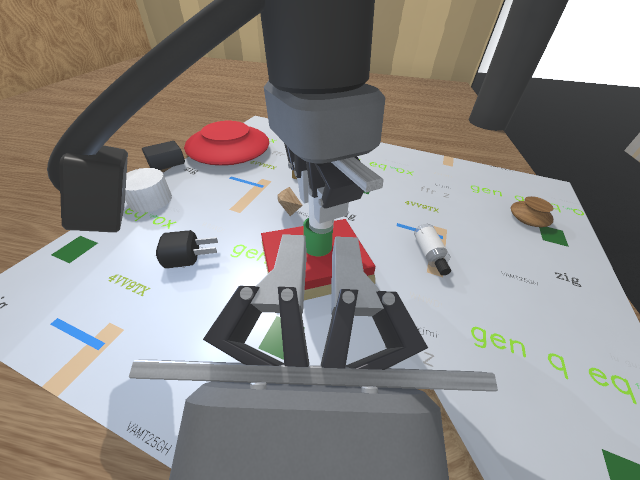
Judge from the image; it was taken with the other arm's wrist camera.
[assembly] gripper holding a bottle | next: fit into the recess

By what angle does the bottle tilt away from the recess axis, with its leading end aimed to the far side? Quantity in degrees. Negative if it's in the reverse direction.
-1.1
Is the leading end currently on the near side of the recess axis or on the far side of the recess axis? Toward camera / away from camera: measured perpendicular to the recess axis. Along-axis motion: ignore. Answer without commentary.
Near side
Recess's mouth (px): (318, 224)
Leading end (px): (321, 228)
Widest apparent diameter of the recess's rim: 26 px
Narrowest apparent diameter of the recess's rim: 15 px
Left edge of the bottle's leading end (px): (311, 228)
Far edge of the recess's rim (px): (318, 216)
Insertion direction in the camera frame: [-0.02, 0.79, 0.61]
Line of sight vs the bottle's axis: 53.6°
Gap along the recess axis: 0.3 mm
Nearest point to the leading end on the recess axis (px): (318, 223)
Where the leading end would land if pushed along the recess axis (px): (321, 228)
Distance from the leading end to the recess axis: 6.5 mm
